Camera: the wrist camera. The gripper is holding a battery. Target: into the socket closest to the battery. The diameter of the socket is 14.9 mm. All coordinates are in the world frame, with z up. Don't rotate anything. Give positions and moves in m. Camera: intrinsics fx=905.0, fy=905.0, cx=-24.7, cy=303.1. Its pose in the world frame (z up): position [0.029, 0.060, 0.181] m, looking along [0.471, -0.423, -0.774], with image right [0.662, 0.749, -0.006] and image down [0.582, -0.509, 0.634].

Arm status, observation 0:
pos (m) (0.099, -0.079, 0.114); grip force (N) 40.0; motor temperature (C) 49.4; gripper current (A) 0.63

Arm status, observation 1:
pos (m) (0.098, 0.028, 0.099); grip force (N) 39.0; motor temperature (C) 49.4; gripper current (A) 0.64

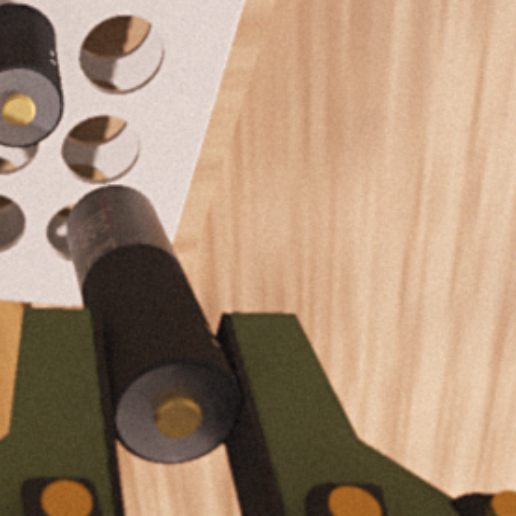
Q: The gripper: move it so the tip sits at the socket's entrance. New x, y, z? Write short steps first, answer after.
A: Now at (0.098, 0.028, 0.099)
Move by (0.005, -0.002, -0.033)
x: 0.098 + 0.005 = 0.103
y: 0.028 - 0.002 = 0.026
z: 0.099 - 0.033 = 0.066
=> (0.103, 0.026, 0.066)

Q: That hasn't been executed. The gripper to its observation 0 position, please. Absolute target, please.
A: (0.099, -0.079, 0.114)

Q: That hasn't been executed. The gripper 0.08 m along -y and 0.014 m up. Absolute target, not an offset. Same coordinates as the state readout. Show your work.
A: Now at (0.098, 0.028, 0.099)
Move by (0.000, -0.080, 0.014)
x: 0.098 + 0.000 = 0.098
y: 0.028 - 0.080 = -0.052
z: 0.099 + 0.014 = 0.113
=> (0.098, -0.052, 0.113)

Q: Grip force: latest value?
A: 39.0 N
